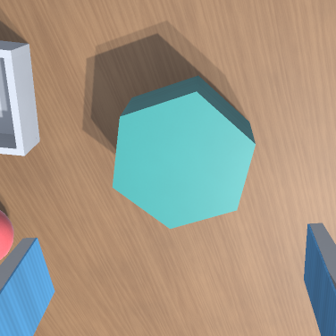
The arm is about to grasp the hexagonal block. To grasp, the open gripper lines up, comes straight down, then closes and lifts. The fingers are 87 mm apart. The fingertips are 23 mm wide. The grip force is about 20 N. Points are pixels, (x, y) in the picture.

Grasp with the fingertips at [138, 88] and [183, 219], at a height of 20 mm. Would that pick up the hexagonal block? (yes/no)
yes
